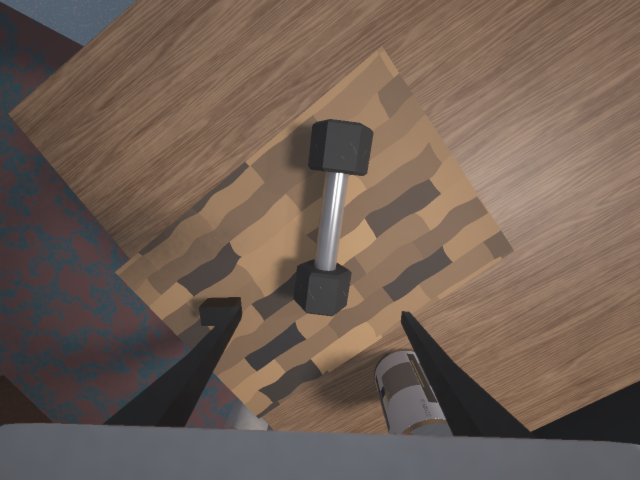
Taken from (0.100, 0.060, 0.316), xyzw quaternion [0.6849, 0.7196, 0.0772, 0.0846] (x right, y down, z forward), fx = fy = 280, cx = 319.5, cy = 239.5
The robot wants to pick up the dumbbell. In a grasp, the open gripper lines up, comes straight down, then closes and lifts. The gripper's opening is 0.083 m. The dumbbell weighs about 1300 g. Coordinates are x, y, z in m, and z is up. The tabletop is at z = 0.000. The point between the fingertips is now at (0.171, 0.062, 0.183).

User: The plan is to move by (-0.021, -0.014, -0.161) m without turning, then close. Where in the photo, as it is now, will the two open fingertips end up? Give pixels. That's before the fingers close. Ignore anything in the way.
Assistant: (272, 221) and (349, 223)

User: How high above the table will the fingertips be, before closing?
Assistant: 0.022 m

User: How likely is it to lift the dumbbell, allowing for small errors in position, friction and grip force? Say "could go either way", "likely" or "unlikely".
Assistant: could go either way

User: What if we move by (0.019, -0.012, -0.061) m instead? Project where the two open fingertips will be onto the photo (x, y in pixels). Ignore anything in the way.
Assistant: (249, 294) and (359, 297)

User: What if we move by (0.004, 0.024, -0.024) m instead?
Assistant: (292, 301) and (430, 305)

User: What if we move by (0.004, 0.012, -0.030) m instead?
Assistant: (274, 295) and (407, 299)

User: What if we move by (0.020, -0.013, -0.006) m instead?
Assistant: (221, 338) and (370, 343)

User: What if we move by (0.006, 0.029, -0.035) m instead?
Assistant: (302, 297) and (431, 300)

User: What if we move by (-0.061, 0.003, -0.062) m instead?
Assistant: (270, 188) and (391, 191)

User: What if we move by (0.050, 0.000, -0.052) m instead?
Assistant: (262, 340) and (374, 343)

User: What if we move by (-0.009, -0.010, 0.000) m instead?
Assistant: (221, 295) and (383, 300)
